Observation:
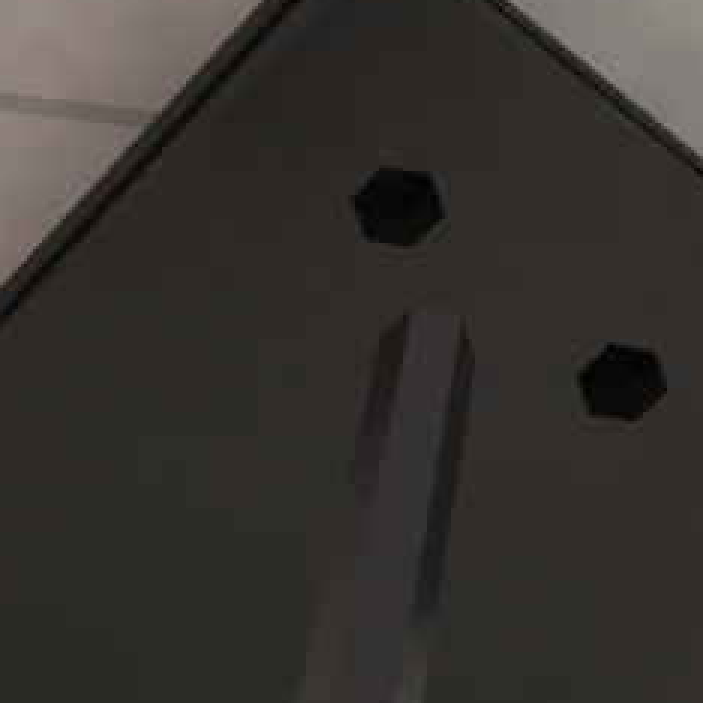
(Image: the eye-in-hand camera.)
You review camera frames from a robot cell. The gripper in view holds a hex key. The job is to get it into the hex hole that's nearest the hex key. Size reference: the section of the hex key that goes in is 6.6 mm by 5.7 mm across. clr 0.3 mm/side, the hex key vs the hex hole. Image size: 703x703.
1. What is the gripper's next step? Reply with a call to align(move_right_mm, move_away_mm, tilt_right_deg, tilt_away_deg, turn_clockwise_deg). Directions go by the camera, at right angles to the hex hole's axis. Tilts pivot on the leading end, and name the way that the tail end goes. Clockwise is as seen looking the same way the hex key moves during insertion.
align(0.6, -0.4, 14, -1, 0)
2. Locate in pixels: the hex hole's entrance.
(397, 207)
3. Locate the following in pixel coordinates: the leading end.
(428, 343)
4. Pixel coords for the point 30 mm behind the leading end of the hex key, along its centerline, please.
(377, 611)
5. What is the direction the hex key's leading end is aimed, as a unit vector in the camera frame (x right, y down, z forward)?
[0.29, -0.44, 0.85]
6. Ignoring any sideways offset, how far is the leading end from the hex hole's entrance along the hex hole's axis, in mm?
21.6 mm
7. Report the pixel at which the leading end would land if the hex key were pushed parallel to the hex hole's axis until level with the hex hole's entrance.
(390, 214)
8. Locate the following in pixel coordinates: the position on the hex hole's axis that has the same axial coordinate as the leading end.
(436, 336)
